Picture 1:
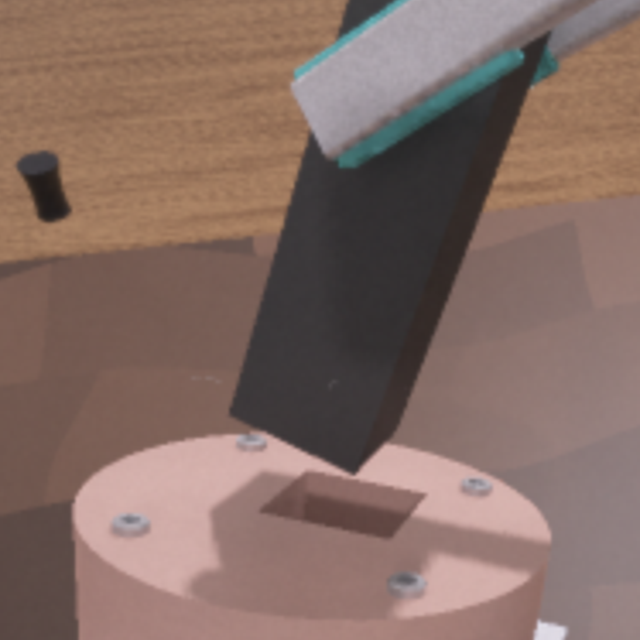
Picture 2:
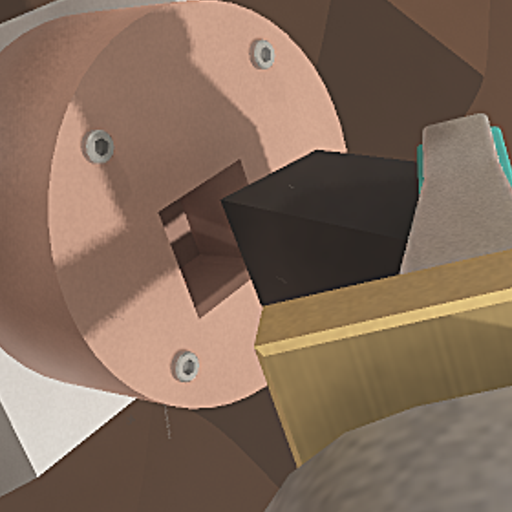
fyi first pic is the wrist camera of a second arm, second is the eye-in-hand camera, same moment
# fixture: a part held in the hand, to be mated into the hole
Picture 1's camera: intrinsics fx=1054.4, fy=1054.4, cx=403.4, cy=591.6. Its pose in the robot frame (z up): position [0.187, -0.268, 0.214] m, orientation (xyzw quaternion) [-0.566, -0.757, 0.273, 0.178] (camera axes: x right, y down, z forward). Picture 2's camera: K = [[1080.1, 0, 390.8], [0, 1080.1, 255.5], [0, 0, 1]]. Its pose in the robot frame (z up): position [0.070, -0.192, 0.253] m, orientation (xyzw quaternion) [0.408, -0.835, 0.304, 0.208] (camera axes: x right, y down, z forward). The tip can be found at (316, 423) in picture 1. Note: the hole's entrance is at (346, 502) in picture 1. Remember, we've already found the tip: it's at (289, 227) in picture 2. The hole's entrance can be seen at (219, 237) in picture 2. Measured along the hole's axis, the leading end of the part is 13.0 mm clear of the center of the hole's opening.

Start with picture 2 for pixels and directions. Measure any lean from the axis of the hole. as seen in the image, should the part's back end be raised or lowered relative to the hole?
it should be raised.

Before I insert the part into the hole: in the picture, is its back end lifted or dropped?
Dropped

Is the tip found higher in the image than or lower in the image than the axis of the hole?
Higher

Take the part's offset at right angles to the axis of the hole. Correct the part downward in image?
Yes

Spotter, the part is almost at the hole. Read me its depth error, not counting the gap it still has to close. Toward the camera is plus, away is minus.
-5.8 mm

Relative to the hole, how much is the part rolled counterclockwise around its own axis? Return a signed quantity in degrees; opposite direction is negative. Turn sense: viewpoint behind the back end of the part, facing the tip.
0

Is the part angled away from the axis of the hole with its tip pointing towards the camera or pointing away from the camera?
Away

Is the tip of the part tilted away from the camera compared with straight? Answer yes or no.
yes
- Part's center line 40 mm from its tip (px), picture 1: (394, 194)
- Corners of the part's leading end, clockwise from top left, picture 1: (228, 415), (283, 376), (396, 431), (354, 476)
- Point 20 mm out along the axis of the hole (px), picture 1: (354, 390)
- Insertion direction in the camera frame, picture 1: [-0.10, 0.89, 0.44]
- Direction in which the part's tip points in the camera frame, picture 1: [-0.34, 0.78, 0.53]
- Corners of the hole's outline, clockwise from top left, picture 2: (158, 212), (240, 158), (274, 260), (199, 319)
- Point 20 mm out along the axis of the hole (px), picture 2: (294, 243)
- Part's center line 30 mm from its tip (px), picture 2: (380, 248)
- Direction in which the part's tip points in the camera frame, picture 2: [-0.60, -0.14, 0.79]
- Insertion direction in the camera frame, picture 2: [-0.79, -0.06, 0.60]
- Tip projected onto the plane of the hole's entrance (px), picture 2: (241, 224)
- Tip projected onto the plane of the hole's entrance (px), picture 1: (312, 494)
